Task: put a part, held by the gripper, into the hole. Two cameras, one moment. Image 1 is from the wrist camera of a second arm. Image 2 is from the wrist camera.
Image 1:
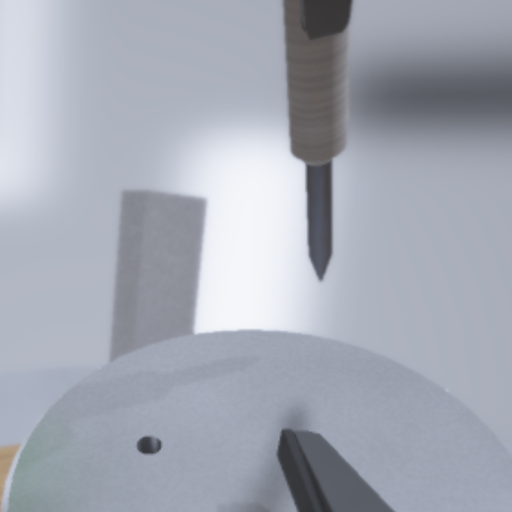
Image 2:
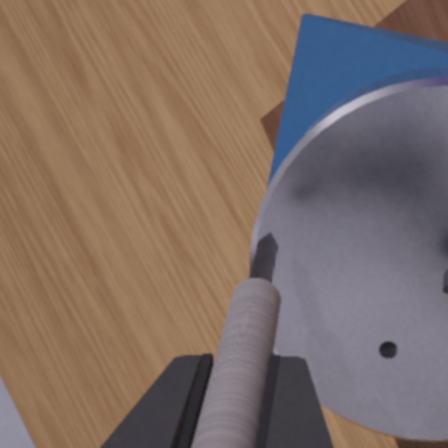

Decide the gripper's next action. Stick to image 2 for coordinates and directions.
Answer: Tilt the part's tail end 6° left and 8° towards the camera, pivoting on its tip. Move the part 30.8 mm right and 25.3 mm away from the camera. Then slide it straight in.
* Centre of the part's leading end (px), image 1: [320, 280]
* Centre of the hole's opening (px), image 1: [149, 445]
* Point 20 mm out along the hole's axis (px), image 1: [144, 359]
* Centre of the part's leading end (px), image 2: [270, 233]
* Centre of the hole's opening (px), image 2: [388, 350]
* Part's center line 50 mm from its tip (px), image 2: [239, 379]
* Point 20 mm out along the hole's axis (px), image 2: [386, 389]
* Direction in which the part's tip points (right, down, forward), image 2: [0.01, -0.55, 0.83]
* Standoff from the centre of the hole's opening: 15.4 mm
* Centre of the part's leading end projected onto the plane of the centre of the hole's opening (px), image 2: [282, 213]
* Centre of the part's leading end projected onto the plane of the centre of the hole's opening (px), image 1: [310, 347]
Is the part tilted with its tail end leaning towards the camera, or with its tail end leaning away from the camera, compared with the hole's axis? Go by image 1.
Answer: Towards
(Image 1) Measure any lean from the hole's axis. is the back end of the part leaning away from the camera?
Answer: no
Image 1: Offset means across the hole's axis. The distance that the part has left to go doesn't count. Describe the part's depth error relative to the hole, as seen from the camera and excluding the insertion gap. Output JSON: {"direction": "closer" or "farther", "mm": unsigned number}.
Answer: {"direction": "farther", "mm": 28.5}
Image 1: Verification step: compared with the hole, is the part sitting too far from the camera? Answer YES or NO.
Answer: YES
